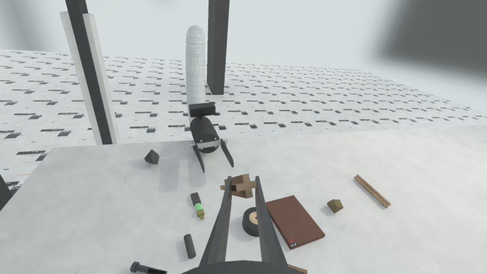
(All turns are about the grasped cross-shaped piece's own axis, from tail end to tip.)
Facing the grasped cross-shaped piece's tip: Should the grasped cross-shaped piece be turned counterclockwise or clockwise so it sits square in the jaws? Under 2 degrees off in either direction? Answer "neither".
counterclockwise
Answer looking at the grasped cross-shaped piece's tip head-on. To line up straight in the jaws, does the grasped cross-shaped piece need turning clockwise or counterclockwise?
counterclockwise
